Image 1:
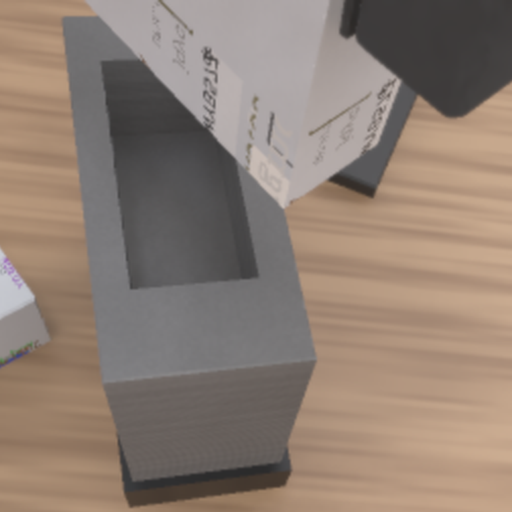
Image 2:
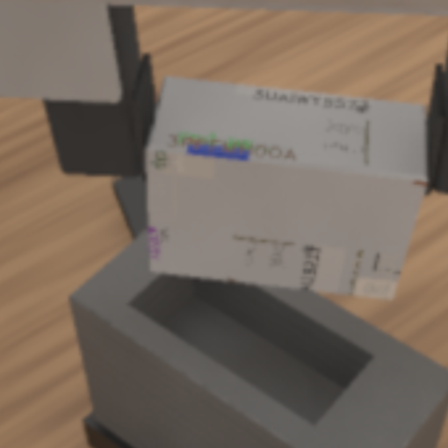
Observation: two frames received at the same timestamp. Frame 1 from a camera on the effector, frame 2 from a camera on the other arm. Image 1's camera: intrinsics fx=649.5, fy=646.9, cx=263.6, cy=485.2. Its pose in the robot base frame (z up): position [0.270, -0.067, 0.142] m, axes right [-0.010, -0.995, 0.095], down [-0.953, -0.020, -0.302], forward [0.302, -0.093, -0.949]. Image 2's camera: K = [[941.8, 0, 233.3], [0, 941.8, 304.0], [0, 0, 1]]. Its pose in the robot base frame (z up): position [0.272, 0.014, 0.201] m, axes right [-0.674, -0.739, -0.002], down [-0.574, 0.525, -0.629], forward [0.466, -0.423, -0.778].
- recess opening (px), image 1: [176, 164]
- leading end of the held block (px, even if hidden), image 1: [226, 72]
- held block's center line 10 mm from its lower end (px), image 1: [231, 2]
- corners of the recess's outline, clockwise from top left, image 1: [100, 60], [215, 56], [259, 277], [130, 289]
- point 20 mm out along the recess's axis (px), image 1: [170, 46]
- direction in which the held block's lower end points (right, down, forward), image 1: [-0.12, 0.25, 0.96]
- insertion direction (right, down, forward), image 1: [-0.10, 0.30, 0.95]
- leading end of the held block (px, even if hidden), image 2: [274, 250]
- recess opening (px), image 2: [248, 329]
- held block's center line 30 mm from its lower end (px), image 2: [290, 125]
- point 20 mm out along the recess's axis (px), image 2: [249, 260]
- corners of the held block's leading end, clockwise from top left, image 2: [167, 204], [389, 230], [388, 299], [153, 271]
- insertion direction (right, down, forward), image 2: [0.00, 0.63, 0.78]
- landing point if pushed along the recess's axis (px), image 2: [272, 305]
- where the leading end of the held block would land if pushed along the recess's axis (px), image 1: [222, 161]
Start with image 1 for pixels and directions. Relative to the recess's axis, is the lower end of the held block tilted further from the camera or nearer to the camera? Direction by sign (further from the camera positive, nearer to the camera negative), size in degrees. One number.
3
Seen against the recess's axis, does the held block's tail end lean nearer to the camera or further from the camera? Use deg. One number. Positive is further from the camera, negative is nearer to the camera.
-3
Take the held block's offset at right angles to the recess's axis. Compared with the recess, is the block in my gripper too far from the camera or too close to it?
It's too far from the camera.
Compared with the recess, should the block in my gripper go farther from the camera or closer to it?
It should go closer to the camera.
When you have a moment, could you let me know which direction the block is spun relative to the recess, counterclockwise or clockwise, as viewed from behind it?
Counterclockwise
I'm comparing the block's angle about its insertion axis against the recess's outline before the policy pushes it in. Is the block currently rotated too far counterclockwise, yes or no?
Yes.
